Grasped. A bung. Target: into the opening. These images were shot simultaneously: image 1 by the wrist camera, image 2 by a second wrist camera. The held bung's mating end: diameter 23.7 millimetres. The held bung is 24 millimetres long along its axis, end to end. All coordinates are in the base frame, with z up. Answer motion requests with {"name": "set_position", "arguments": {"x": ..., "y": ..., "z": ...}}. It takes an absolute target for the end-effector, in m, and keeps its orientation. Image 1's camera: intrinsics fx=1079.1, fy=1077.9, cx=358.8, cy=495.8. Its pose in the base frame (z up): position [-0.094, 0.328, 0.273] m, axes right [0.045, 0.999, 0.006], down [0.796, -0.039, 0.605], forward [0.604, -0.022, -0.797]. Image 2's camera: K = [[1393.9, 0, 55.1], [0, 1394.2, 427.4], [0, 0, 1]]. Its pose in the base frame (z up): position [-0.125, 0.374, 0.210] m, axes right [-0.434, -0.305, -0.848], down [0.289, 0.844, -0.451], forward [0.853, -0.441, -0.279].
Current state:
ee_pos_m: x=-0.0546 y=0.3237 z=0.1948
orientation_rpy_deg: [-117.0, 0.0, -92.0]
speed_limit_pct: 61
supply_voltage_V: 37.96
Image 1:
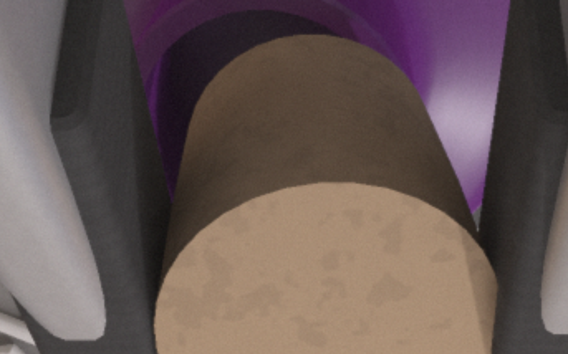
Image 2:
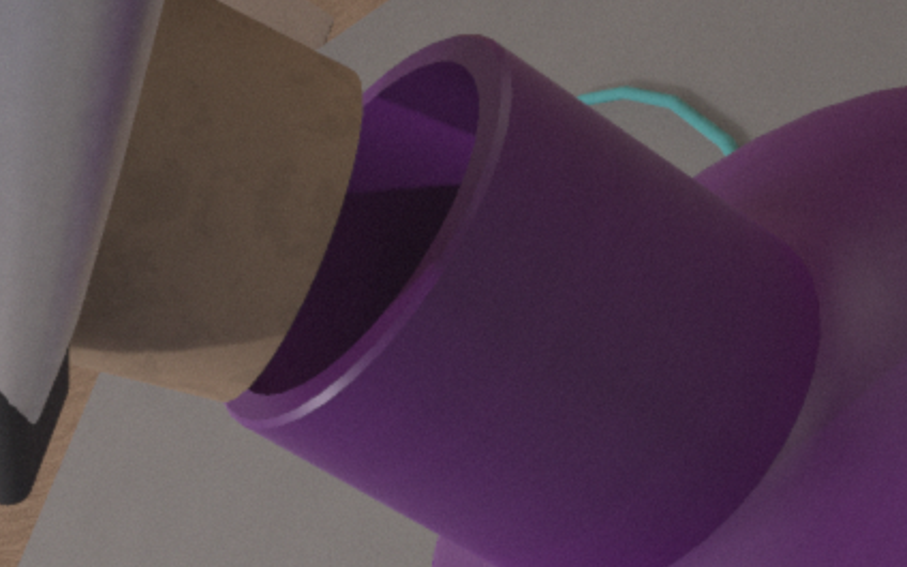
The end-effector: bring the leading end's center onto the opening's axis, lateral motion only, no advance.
{"name": "set_position", "arguments": {"x": -0.0535, "y": 0.3194, "z": 0.1948}}
